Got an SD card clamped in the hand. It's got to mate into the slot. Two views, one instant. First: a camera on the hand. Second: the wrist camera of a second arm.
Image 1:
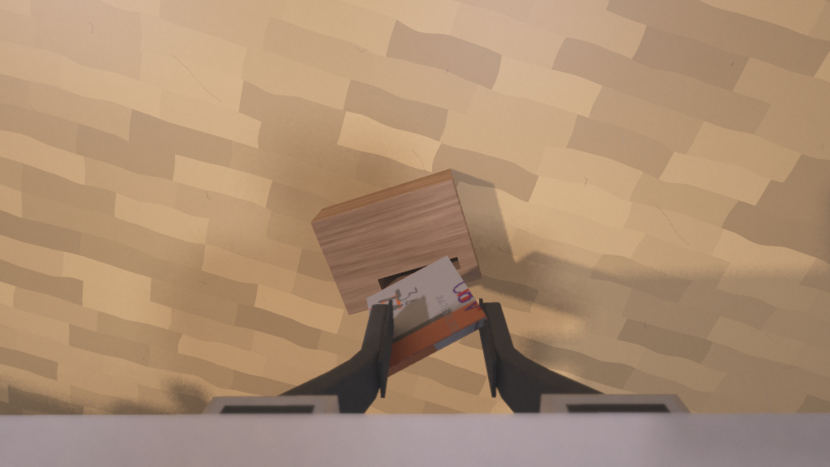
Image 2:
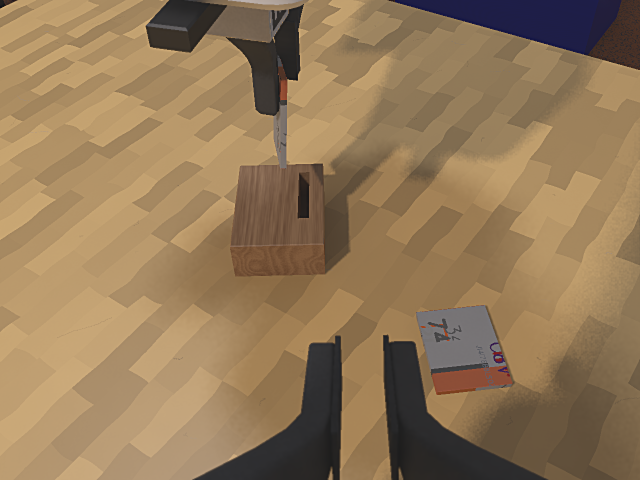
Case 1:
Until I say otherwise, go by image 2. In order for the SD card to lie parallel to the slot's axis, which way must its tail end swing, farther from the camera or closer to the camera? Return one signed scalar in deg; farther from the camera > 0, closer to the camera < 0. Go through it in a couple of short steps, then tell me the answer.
If it were straight, the SD card would be seen about 52° from end-on
It's seen about 63° from end-on
Its tail end leans 63 - 52 = 11° farther from the camera, so its leading end points closer to the camera
Answer: -11
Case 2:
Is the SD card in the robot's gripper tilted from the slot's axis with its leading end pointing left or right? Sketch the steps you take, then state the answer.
Leading end at [279, 153]
30 mm back along its center line: [280, 72]
If it were straight, that would be at [272, 80]
The difference has a component of 7.9 px right
At about 3.03 px/mm, that's 7.9 / 3.03 = 2.6 mm
Its tail end leans asin(2.6 / 30) = 5° that way, so its leading end points left
Answer: left
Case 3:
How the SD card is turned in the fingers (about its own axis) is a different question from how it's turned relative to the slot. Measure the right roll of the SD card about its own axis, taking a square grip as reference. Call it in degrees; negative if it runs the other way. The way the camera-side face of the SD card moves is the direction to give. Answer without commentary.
+24
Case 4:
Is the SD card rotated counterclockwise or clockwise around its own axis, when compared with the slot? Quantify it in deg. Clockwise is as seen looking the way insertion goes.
9 degrees counterclockwise
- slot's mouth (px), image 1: [418, 274]
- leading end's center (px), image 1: [408, 279]
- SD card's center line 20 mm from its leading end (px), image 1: [422, 317]
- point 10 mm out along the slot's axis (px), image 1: [417, 288]
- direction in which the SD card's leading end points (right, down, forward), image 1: [-0.16, -0.34, 0.93]
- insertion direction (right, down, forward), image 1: [0.05, -0.33, 0.94]
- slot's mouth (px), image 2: [303, 194]
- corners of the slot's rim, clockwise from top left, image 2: [298, 172], [309, 172], [308, 217], [297, 218]
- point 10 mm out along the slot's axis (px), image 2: [302, 174]
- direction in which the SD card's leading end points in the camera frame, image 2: [-0.04, 0.83, 0.56]
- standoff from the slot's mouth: 19.9 mm
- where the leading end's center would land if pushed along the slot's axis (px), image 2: [283, 194]
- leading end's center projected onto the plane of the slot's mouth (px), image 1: [411, 252]
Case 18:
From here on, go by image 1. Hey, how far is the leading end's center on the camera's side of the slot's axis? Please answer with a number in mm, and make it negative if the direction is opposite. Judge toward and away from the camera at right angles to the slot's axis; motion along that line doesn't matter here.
+7.1
